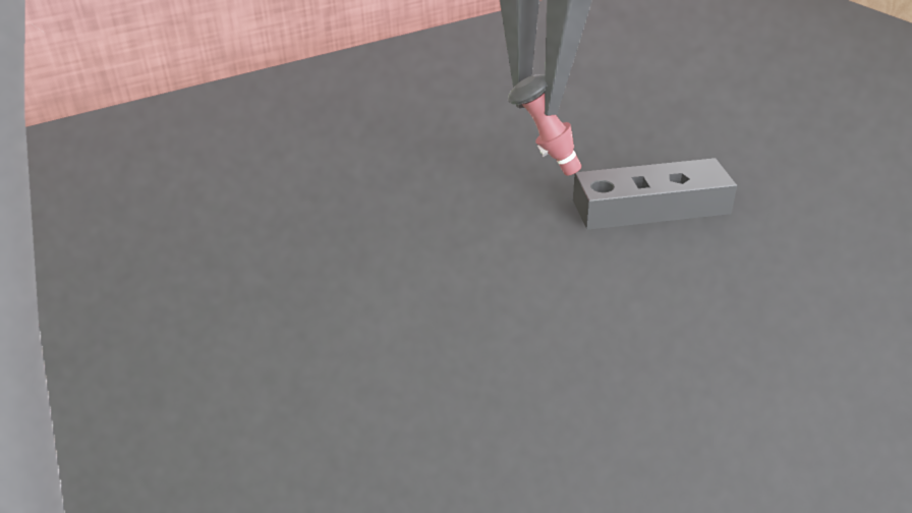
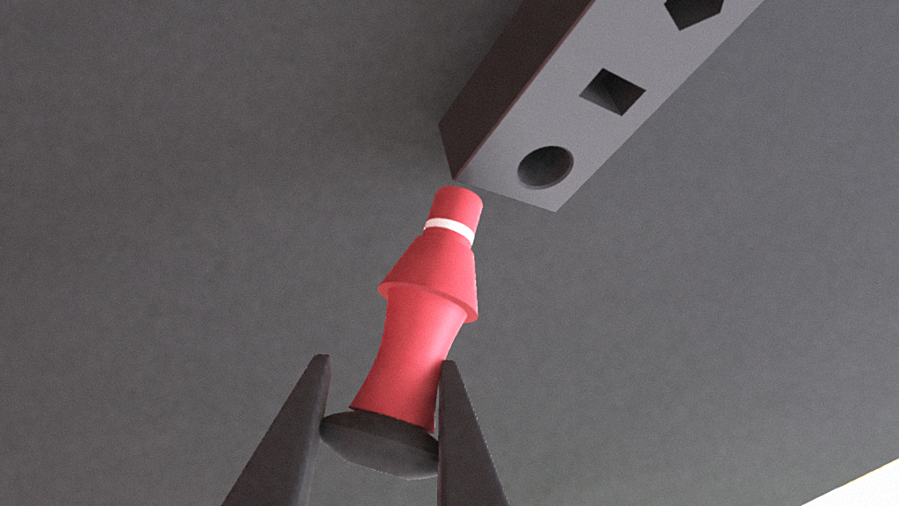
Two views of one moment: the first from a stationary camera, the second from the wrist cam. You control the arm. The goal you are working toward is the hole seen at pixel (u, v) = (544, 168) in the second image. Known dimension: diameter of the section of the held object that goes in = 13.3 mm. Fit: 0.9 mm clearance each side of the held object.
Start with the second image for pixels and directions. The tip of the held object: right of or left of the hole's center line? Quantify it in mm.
left, 24.5 mm
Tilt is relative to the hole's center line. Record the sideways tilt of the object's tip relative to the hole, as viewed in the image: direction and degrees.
Right, 29.0°
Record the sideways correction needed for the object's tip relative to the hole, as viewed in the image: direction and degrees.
Left, 29.0°
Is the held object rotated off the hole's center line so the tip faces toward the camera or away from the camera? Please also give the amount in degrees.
toward, 8.1°
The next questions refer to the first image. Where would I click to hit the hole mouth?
[602, 186]
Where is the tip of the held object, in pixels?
[572, 170]
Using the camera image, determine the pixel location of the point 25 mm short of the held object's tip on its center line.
[556, 140]
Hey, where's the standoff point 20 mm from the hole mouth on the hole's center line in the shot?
[604, 161]
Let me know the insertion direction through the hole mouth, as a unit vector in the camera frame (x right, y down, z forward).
[0.03, 0.80, 0.60]
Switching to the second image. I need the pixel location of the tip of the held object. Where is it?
[459, 198]
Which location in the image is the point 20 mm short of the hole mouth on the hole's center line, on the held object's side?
[566, 222]
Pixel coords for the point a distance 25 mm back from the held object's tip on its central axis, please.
[434, 281]
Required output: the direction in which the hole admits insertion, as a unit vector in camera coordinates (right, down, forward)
[-0.18, -0.78, 0.60]
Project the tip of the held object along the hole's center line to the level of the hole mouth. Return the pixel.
[457, 189]
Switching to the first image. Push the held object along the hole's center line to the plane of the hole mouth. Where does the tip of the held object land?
[572, 174]
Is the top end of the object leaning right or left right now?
Left
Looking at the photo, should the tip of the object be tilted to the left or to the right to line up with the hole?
To the left.
